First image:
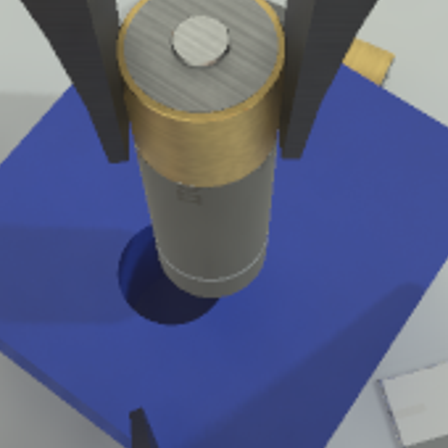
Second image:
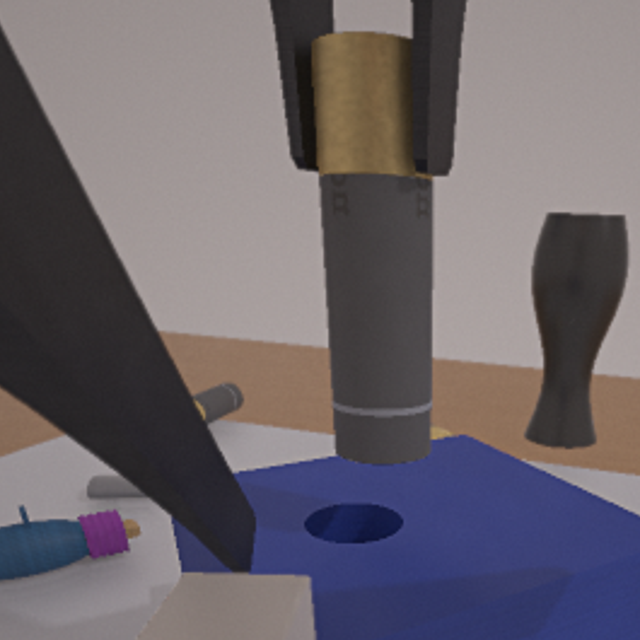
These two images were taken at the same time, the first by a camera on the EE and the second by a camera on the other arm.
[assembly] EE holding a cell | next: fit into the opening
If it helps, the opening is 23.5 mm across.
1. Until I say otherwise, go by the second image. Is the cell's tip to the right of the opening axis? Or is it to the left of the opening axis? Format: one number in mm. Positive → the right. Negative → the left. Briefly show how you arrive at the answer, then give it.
Tip at (383, 451), opening at (354, 522)
Gap along the axis ≈ 18.9 mm
Pushed straight in, it lands at (385, 529)
Its miss has a component of 30.7 px to the right
Scale that way ≈ 4.25 px/mm
Offset = 30.7 / 4.25 = 7.2 mm
Answer: 7.2
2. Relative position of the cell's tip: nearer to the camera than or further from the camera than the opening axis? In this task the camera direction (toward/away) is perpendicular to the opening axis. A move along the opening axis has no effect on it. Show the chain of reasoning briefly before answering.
The second image: tip at (383, 451), opening at (354, 522)
The first image: tip at (212, 246), opening at (172, 271)
Let g be the gap along the axis, d the offset away from the second image's camera, and s the offset to the right in the second image
s ≈ 7.2 mm
In the second image it looks 15.2 mm out along the axis: 0.91 g + 0.41 d - 0.01 s = 15.2
In the first image it looks 3.6 mm out along the axis: 0.3 g + 0.9 d + 0.31 s = 3.6
Solving: g = 18.9 mm, d = -4.8 mm
Answer: nearer
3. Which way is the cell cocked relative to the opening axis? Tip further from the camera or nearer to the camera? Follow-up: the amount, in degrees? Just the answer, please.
nearer, 2°
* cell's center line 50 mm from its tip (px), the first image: (205, 123)
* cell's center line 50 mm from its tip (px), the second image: (377, 185)
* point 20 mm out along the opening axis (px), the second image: (350, 440)
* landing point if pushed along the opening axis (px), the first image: (212, 274)
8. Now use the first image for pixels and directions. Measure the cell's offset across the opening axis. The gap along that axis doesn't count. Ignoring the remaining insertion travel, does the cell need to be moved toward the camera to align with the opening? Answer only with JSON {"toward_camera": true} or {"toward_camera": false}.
{"toward_camera": false}
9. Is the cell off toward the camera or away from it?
toward
